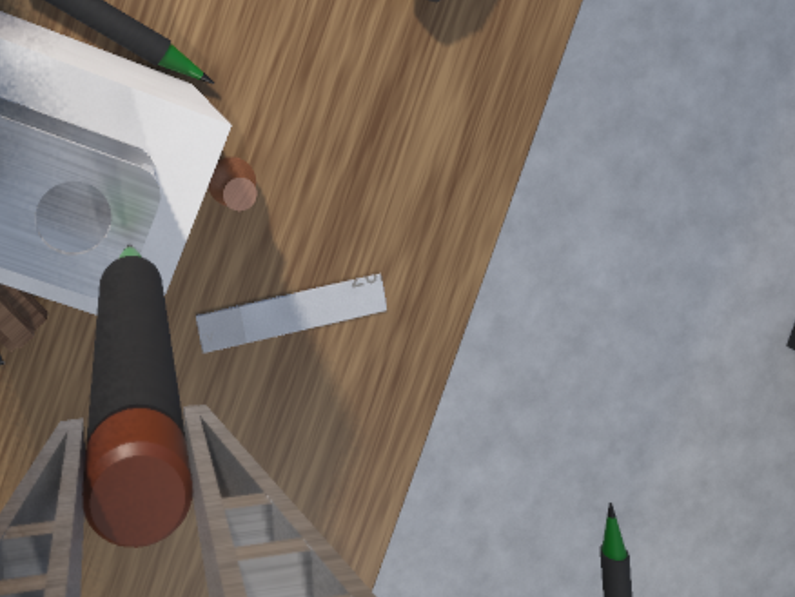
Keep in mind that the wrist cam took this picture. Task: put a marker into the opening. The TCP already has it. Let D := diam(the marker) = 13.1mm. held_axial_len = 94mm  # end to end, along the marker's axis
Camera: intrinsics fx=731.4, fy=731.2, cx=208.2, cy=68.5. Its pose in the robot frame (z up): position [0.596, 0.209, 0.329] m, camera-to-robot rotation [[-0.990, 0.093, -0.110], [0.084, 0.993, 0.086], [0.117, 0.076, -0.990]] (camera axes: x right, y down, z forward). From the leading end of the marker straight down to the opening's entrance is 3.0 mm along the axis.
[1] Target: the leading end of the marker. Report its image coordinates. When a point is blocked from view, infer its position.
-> [129, 246]
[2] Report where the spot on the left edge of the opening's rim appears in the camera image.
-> [35, 215]
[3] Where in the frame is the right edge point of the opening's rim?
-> [111, 220]
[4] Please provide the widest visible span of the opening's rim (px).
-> 77 px
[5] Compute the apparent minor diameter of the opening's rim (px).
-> 73 px
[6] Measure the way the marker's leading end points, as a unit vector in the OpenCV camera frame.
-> [-0.12, -0.08, 0.99]
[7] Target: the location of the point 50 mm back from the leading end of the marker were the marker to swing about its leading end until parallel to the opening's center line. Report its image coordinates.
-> [132, 336]
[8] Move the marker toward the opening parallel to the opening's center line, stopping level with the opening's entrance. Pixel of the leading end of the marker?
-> [129, 242]
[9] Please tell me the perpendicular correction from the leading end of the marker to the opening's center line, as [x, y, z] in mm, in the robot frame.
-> [13.0, -7.8, 0.0]
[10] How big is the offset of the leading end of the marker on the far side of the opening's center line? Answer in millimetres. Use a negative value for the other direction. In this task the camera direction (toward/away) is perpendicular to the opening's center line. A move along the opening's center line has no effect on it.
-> 5.3
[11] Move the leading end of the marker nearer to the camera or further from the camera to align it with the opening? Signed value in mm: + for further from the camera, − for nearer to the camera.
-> -5.3
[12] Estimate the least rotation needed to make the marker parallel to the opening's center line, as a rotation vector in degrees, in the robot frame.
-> [0, 0, 0]
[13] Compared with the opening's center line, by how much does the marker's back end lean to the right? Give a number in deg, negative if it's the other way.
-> 0
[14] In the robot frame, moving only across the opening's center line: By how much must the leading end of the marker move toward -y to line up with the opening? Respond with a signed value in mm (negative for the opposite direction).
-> 7.8
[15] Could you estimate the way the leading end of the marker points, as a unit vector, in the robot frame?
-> [0.00, 0.00, -1.00]
